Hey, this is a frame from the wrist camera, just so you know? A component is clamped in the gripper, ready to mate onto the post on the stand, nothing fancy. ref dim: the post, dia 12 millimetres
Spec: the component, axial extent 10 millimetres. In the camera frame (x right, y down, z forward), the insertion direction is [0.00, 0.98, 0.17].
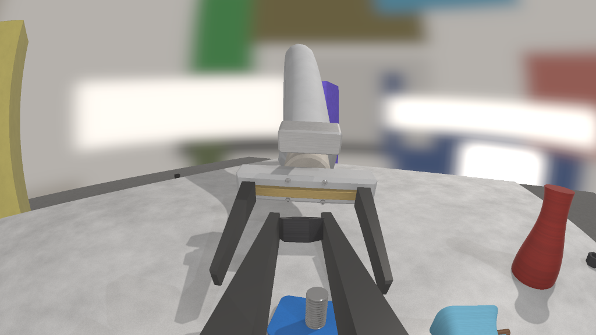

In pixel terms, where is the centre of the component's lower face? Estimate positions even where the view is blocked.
(300,239)
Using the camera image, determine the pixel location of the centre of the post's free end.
(317,293)
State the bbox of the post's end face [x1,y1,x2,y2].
[306, 286, 328, 300]
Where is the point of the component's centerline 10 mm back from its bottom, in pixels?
(300,218)
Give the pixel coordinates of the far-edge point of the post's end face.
(317,286)
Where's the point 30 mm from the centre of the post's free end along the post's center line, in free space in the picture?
(319,245)
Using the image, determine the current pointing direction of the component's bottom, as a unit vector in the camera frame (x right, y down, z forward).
[0.00, 0.99, -0.16]
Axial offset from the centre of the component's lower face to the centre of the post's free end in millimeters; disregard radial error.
31.2 mm
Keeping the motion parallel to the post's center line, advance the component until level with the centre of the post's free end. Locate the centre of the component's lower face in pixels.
(300,289)
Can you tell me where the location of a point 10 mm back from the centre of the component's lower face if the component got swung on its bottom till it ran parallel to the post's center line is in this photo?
(300,219)
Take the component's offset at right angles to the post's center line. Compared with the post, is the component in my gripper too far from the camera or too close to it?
It's too far from the camera.
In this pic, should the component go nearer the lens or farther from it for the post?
Nearer
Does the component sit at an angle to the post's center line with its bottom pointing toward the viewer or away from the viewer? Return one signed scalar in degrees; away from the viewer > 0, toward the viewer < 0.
-19
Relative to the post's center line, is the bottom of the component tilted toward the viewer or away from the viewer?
toward
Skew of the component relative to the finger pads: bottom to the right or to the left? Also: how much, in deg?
0 degrees
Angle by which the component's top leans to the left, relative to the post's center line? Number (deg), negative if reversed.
1
